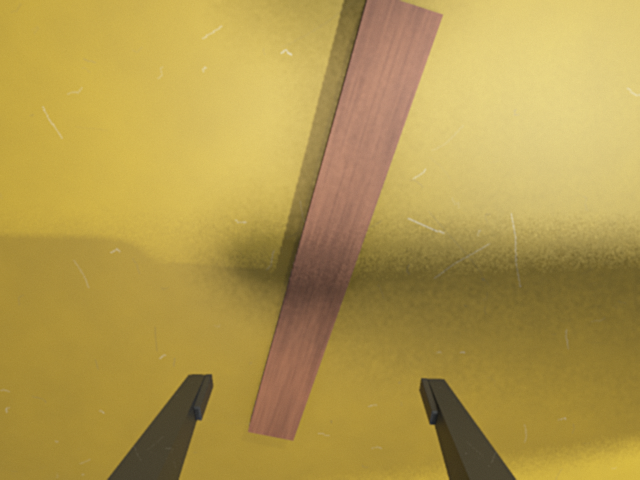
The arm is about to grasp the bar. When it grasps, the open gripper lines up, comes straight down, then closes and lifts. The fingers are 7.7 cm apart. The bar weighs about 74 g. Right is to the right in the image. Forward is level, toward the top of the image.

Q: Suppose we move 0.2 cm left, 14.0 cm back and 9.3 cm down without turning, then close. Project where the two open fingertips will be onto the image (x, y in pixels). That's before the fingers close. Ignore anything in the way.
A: (265, 429) and (367, 431)

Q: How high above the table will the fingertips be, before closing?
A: 0.5 cm

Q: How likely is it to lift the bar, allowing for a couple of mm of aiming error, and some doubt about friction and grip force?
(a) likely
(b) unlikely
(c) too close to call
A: b
